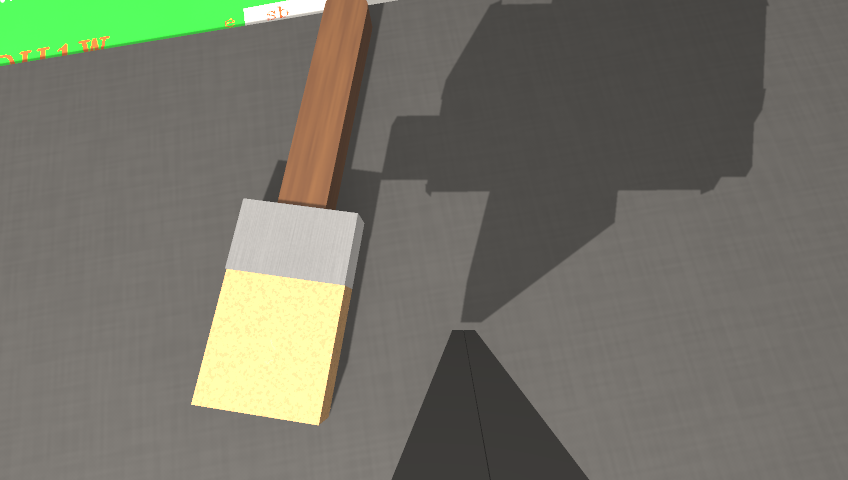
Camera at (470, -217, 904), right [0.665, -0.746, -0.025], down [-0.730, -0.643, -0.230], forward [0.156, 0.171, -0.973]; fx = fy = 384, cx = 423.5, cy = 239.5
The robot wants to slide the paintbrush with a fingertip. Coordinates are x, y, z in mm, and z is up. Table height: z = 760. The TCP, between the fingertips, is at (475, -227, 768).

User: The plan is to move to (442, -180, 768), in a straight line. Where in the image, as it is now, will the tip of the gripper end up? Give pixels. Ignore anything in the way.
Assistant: (300, 319)

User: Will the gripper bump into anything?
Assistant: Yes.

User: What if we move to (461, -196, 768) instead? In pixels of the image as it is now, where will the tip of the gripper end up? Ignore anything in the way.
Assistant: (370, 309)

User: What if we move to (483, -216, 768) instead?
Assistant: (453, 300)
